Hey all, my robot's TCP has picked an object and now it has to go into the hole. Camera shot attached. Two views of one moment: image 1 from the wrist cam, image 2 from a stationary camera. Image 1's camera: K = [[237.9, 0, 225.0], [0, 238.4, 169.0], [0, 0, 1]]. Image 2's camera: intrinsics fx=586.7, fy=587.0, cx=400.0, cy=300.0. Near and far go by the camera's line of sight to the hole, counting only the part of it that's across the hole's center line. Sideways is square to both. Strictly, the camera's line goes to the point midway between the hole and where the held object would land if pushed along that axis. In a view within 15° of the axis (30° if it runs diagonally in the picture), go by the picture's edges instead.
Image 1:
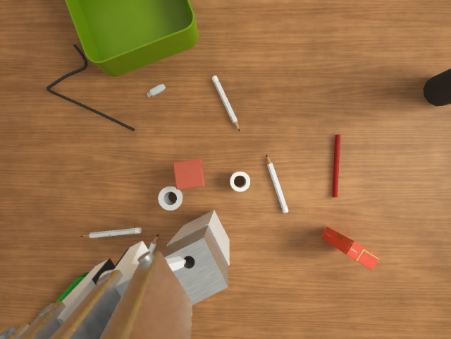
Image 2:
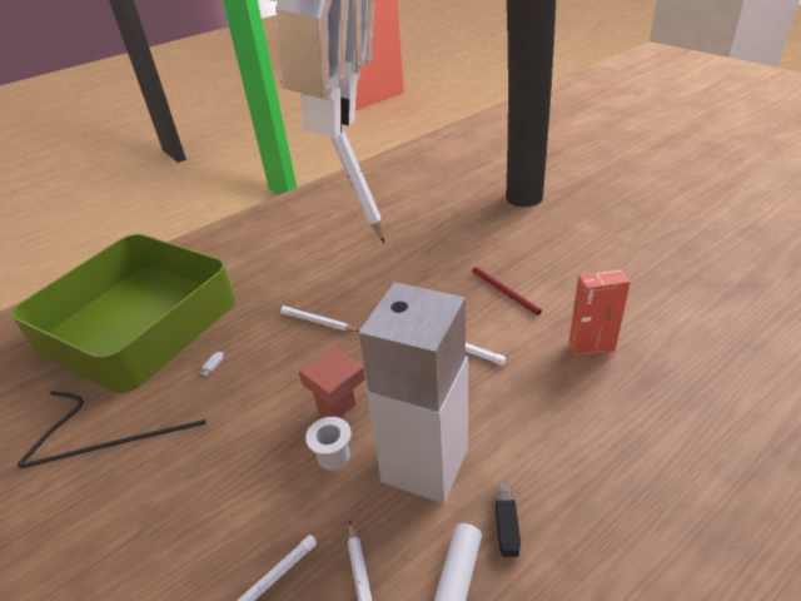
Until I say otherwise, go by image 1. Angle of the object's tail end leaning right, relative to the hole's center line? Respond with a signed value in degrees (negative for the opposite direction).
-13.9

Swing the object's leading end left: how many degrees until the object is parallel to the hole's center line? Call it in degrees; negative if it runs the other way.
13.9

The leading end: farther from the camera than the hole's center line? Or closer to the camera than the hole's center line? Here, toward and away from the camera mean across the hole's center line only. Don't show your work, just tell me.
Closer

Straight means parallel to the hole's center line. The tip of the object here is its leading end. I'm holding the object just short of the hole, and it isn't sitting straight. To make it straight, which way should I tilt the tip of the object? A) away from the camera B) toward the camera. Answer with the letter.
B

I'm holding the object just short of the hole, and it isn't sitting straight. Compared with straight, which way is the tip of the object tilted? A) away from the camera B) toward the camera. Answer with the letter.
A

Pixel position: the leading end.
(186, 260)

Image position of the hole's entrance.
(188, 262)

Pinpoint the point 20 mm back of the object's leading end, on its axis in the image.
(177, 263)

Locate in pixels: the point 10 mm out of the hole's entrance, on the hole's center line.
(186, 266)

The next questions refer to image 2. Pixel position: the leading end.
(384, 242)

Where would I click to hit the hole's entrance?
(399, 306)

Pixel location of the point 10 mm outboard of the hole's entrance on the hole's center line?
(398, 295)

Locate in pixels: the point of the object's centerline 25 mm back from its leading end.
(369, 208)

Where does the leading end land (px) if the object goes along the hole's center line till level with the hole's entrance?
(389, 292)

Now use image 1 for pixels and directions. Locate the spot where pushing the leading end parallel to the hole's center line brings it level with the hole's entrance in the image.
(193, 245)
